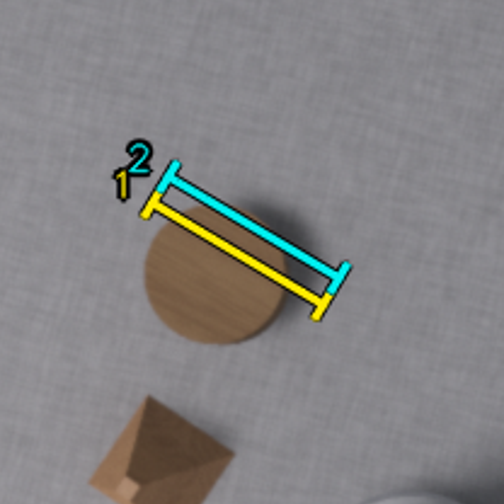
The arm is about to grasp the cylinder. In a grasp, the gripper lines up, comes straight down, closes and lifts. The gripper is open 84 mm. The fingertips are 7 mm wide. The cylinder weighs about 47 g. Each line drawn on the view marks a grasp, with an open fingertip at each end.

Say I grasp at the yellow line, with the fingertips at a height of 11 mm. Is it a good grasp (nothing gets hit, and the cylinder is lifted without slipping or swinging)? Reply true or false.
true
